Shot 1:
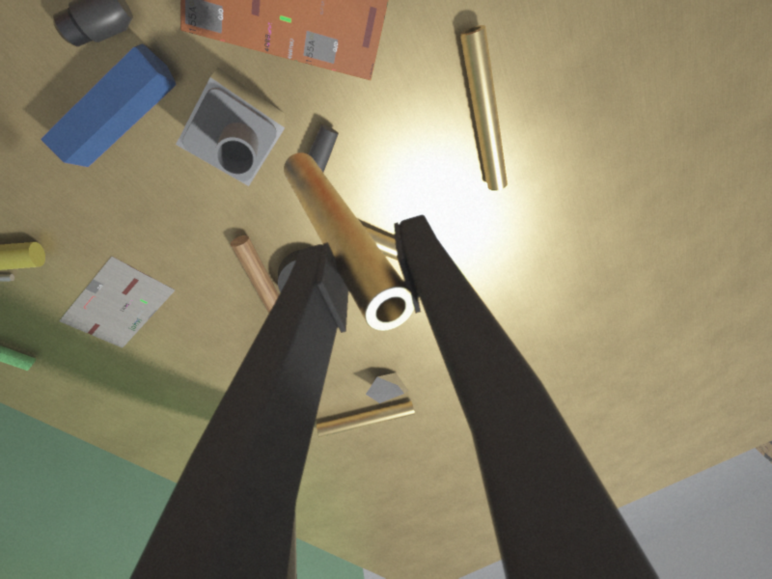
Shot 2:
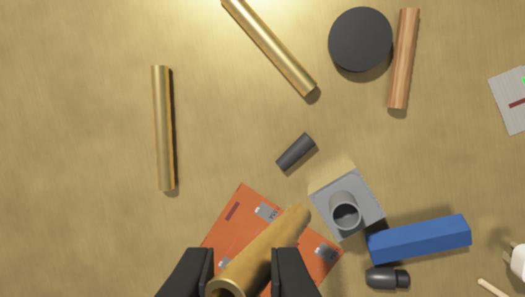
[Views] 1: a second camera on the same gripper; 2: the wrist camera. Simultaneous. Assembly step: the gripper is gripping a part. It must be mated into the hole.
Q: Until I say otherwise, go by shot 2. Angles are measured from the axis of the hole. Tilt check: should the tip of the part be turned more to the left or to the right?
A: left
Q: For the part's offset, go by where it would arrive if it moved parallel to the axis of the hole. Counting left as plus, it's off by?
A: 33 mm
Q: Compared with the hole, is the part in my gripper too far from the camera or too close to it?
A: It's too close to the camera.
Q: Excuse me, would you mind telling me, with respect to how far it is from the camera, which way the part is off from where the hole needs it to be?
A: Too near the camera
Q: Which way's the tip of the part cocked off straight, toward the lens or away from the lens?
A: Away
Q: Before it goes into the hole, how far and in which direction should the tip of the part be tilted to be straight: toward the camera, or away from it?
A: 6° toward the camera
